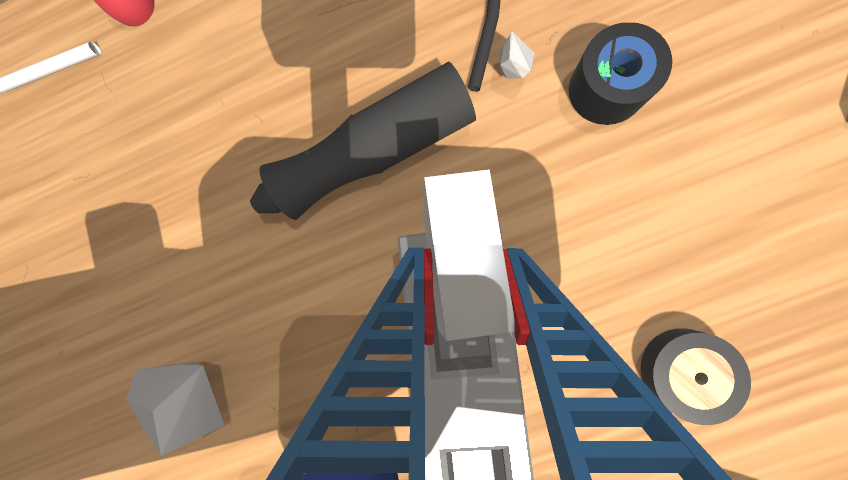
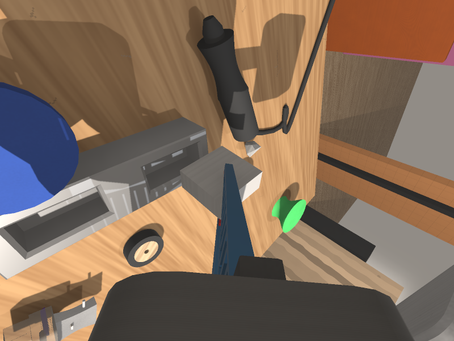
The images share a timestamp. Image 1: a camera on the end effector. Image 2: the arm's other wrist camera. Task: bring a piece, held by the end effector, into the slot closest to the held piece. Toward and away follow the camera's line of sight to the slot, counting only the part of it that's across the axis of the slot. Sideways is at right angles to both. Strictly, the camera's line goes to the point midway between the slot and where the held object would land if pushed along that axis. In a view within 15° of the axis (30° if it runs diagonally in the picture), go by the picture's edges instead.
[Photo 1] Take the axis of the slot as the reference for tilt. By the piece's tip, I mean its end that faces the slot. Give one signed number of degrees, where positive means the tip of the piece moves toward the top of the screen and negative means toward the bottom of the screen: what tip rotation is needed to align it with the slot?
5
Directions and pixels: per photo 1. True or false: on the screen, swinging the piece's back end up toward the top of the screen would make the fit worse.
True
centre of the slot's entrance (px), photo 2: (176, 167)
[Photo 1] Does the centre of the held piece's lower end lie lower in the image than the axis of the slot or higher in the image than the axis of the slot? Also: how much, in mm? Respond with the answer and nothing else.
15 mm higher
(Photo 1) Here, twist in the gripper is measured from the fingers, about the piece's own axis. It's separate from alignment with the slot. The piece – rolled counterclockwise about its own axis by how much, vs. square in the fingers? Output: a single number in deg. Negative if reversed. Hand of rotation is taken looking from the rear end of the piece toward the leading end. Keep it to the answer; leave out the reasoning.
8
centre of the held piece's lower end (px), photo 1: (454, 267)
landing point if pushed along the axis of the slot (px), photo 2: (194, 159)
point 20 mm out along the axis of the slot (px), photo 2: (192, 180)
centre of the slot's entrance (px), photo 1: (457, 310)
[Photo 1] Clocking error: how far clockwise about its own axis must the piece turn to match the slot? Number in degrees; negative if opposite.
1
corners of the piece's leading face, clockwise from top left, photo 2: (179, 170), (221, 145), (221, 161), (182, 187)
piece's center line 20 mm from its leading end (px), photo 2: (222, 180)
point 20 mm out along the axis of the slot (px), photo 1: (454, 318)
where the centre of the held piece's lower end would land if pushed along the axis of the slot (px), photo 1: (455, 267)
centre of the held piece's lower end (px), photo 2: (202, 165)
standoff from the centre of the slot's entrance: 10 mm
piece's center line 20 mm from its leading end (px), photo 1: (460, 260)
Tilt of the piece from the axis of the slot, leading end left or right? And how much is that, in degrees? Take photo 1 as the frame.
8° left
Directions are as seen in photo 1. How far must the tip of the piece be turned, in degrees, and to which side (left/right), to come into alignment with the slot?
8 degrees, right
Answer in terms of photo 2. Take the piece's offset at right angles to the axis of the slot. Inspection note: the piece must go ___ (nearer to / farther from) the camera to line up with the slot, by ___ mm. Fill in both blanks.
Nearer to, 10 mm
